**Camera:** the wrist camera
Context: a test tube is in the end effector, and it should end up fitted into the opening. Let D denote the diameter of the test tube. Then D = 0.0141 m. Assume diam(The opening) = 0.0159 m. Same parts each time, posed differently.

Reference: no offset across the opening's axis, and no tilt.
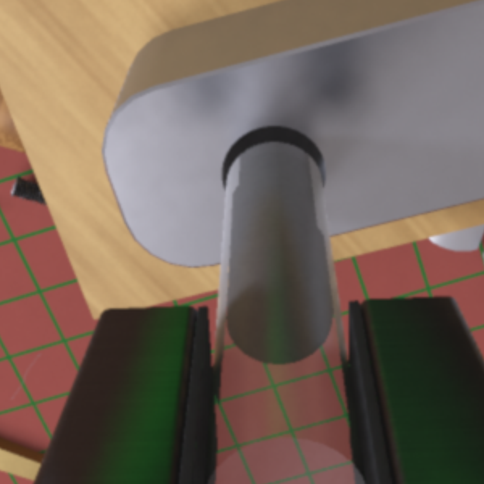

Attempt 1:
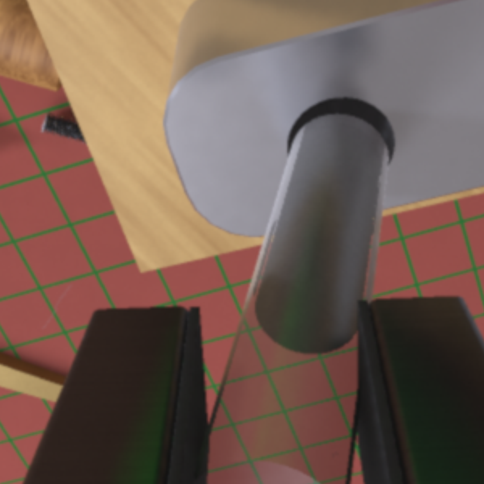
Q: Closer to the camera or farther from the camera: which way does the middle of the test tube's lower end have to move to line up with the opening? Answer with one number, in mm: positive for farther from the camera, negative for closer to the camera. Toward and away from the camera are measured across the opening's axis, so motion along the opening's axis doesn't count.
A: -0.7

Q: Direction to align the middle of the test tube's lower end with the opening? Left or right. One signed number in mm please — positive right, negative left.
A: 0.3

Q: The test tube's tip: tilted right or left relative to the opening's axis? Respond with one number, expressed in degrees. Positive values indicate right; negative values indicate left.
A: 10

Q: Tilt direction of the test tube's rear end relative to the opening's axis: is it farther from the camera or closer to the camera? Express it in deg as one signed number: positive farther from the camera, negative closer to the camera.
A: -2
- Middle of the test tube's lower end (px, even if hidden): x=340, y=154

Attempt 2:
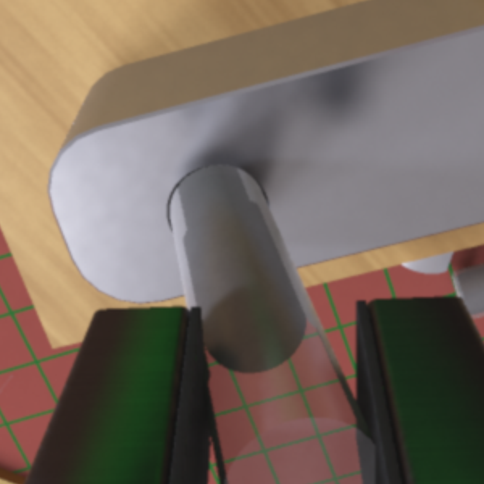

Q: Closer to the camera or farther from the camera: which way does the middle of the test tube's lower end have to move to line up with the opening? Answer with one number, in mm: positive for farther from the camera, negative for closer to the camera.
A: 2.4

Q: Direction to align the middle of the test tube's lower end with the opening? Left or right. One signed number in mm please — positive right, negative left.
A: 0.3

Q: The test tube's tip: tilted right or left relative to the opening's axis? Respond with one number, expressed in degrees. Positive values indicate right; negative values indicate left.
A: -8

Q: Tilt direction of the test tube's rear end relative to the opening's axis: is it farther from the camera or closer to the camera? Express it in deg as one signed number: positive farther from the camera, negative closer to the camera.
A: -5
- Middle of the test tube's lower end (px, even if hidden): x=216, y=207

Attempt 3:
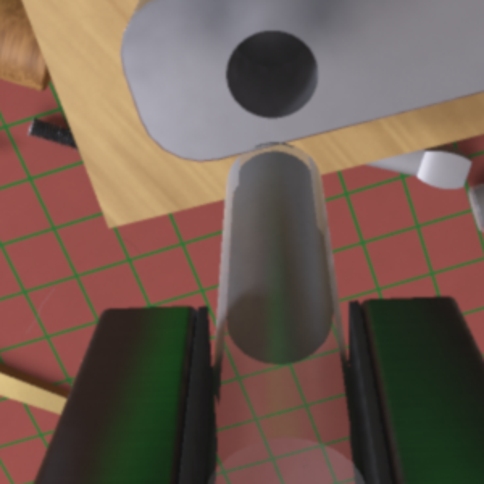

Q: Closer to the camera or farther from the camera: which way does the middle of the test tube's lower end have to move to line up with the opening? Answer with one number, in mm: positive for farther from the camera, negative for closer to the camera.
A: -7.8

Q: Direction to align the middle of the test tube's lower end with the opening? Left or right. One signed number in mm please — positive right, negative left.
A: 0.4

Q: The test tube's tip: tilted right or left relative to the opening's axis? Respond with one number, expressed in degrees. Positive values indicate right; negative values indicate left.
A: 0

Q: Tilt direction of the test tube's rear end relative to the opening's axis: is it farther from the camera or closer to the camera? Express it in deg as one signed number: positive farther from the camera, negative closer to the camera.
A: 0
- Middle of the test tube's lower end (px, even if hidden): x=274, y=183

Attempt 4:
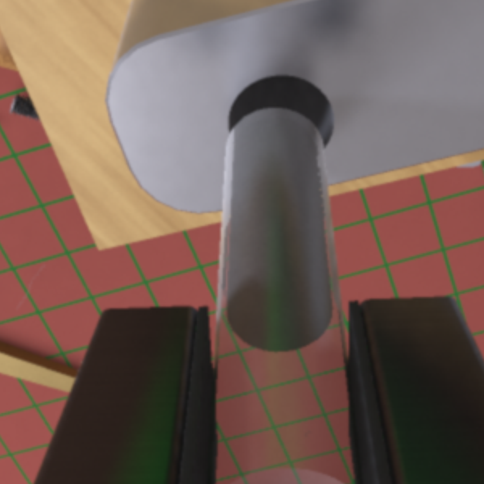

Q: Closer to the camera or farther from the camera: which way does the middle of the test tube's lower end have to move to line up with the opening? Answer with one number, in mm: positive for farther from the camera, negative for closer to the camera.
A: -1.6

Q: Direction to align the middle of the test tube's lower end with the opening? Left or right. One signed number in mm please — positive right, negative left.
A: 1.1

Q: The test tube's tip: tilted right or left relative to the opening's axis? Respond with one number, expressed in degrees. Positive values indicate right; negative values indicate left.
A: 0

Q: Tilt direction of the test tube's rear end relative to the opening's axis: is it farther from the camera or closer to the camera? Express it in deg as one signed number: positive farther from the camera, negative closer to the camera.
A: 0
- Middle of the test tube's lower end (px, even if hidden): x=274, y=147

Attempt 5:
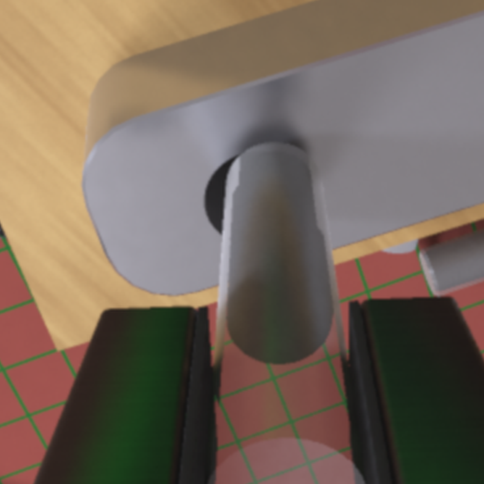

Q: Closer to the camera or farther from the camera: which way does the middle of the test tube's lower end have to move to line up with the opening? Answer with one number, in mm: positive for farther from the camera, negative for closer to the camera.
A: 2.9

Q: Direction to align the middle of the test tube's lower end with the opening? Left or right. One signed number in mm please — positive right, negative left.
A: -3.3

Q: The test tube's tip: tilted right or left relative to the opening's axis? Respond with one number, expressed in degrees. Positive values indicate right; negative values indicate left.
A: 7

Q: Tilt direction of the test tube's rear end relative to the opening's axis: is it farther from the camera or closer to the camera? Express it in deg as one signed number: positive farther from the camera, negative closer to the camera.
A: -2
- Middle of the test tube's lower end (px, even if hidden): x=274, y=183

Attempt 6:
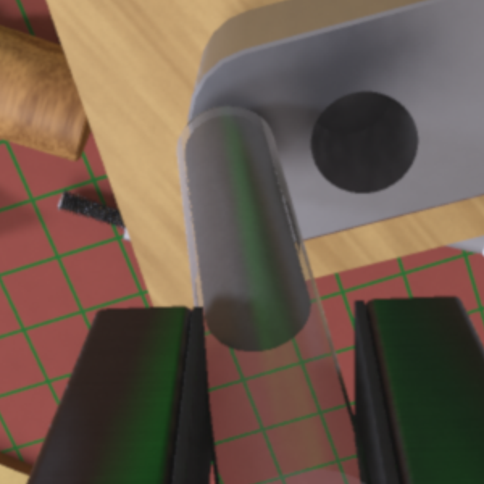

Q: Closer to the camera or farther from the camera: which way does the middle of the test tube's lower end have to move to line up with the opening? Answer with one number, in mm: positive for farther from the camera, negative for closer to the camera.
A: 2.5

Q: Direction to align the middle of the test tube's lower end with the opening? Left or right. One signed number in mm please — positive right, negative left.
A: 20.2

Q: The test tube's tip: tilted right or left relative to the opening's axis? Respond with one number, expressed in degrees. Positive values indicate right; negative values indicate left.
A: -6

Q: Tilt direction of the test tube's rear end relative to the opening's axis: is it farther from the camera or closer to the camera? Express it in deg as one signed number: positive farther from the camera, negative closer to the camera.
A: 13
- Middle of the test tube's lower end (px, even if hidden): x=225, y=145

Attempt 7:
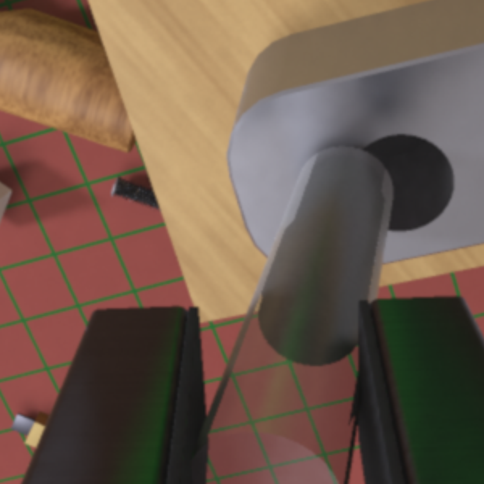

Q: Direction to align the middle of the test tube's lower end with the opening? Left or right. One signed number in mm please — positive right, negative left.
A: 8.1

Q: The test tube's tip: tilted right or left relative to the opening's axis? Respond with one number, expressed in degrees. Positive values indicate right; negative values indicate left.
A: 7

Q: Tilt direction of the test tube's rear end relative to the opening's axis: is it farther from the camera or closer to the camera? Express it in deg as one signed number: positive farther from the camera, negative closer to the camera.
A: -1
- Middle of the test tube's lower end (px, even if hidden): x=345, y=188
